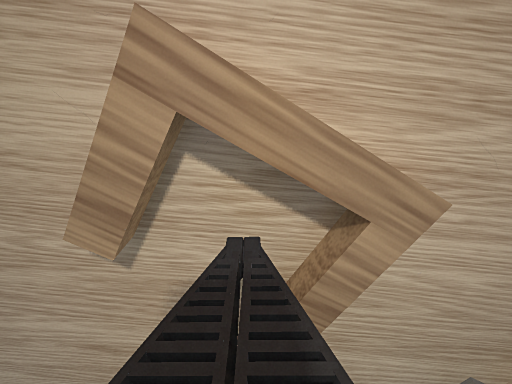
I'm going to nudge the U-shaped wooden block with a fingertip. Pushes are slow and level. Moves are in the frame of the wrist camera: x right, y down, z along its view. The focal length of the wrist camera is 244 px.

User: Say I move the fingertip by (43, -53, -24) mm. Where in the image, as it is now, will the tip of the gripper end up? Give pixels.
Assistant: (342, 134)

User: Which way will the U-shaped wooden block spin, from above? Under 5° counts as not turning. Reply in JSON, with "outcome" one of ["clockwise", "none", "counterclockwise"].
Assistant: {"outcome": "counterclockwise"}

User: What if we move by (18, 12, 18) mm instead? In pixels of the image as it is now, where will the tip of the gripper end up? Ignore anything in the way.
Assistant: (275, 258)

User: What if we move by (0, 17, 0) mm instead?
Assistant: (244, 276)

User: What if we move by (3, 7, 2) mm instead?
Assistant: (250, 257)

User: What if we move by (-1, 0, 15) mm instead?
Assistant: (243, 239)
